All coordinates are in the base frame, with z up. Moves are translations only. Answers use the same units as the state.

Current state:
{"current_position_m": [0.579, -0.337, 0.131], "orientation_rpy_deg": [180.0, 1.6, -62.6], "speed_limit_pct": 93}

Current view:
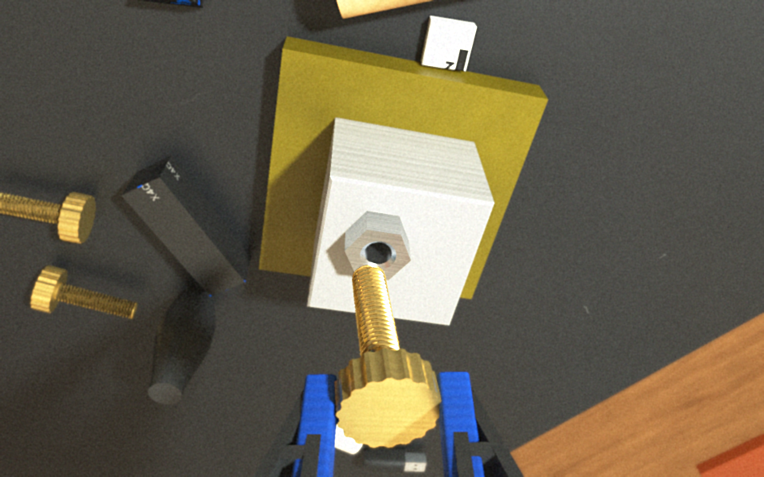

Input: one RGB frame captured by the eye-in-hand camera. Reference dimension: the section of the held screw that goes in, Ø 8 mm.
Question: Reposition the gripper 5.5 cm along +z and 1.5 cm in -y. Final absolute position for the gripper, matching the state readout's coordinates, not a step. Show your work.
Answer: Now at [0.579, -0.337, 0.131]
Move by [0.000, -0.015, 0.055]
x: 0.579 + 0.000 = 0.579
y: -0.337 - 0.015 = -0.352
z: 0.131 + 0.055 = 0.186
=> [0.579, -0.352, 0.186]

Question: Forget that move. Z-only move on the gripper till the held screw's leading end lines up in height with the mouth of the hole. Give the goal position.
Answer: [0.579, -0.337, 0.095]
